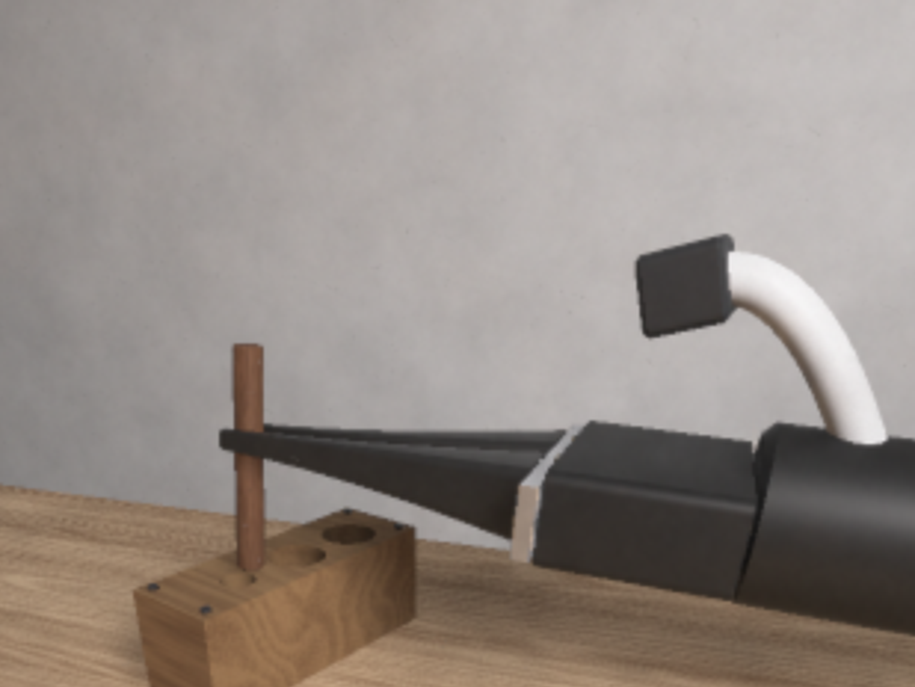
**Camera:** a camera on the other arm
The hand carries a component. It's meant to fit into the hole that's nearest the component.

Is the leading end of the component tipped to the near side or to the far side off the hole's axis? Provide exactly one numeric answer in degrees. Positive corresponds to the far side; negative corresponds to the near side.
-1

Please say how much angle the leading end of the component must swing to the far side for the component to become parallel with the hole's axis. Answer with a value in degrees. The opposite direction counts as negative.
1

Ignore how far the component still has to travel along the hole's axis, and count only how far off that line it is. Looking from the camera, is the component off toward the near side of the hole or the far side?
Far side

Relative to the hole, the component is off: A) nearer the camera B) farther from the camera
B

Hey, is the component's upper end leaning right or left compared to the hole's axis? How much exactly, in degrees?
Right, 5 degrees

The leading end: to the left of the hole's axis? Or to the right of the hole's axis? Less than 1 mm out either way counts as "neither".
Right

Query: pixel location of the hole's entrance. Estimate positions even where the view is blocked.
(237, 580)

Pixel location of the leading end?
(250, 565)

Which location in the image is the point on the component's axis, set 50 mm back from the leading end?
(249, 437)

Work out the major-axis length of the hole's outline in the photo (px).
37 px

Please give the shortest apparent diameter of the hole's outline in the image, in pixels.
15 px

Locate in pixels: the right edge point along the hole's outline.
(256, 578)

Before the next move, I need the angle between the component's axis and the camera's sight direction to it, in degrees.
69 degrees

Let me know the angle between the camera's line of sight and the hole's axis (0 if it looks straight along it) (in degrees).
67 degrees

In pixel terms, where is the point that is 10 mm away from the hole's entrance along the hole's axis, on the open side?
(235, 556)

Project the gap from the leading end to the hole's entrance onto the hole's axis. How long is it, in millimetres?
1.7 mm

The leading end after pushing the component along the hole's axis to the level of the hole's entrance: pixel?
(251, 569)

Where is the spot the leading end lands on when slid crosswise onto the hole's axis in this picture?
(237, 576)
